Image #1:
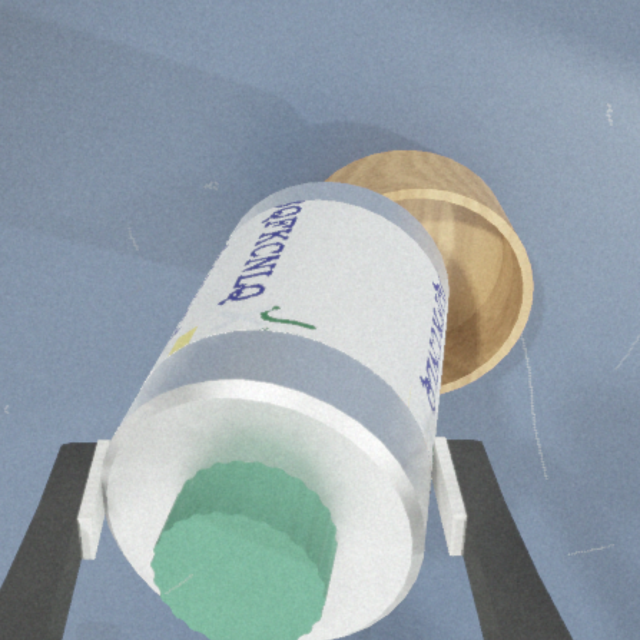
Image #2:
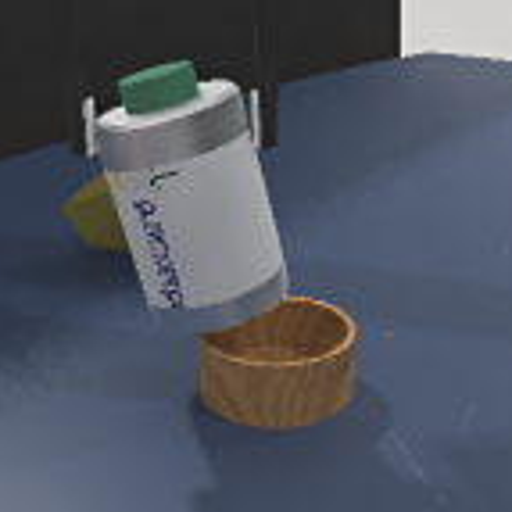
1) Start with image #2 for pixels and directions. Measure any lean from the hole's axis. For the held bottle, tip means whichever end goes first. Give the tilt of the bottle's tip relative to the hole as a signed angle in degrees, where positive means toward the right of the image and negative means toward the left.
+12.8°
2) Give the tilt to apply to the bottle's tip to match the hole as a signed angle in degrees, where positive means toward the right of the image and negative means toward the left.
-12.8°
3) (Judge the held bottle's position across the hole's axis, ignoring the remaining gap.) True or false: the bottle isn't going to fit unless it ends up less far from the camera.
True
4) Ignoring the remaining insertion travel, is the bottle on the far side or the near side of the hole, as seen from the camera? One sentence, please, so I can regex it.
It is on the far side.
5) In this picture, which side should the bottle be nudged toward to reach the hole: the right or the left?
It should be nudged toward the right.
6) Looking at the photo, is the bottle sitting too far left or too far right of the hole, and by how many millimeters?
Too far left, 21.9 mm
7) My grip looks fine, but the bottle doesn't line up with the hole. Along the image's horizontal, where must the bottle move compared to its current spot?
To the right of it.
